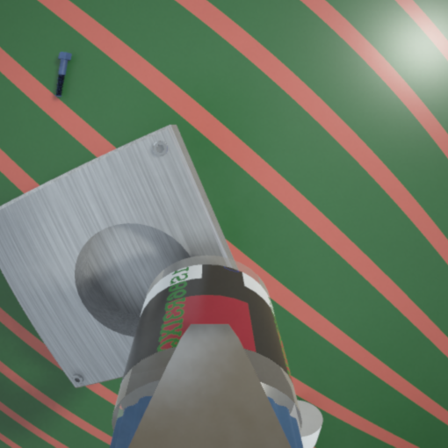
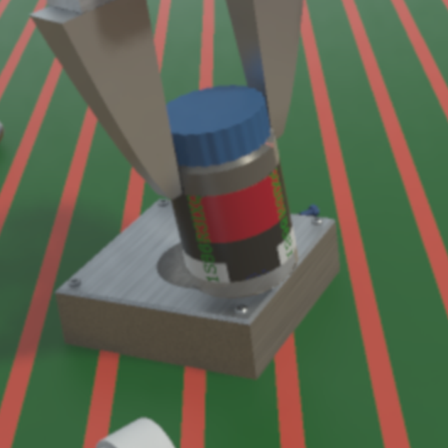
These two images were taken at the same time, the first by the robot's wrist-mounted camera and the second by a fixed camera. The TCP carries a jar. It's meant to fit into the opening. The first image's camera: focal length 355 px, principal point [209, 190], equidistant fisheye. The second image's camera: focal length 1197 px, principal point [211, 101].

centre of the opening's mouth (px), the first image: [134, 284]
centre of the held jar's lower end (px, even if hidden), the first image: [207, 307]
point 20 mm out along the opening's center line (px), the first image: [122, 314]
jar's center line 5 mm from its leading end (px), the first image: [207, 316]
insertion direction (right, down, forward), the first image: [-0.01, -0.18, 0.98]
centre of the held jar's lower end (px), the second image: [244, 269]
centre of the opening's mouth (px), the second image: [213, 259]
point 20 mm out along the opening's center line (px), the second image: [206, 212]
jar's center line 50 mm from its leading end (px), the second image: [217, 146]
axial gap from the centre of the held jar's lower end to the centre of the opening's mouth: 6.4 mm
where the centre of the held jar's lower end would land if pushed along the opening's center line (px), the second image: [246, 285]
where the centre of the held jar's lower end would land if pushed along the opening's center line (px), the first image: [207, 298]
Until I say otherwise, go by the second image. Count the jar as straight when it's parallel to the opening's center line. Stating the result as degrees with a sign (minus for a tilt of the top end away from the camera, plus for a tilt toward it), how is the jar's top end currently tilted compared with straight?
+2°
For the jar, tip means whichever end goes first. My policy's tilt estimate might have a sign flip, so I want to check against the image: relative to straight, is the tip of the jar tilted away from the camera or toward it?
The tip is tilted away from the camera.
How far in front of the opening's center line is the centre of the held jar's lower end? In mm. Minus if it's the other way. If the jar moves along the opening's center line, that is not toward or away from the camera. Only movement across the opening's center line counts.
22.5
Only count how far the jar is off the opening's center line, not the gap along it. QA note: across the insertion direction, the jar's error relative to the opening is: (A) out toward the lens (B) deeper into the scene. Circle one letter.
A
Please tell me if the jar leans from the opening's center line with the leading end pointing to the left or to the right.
right
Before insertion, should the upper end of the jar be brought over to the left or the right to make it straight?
right
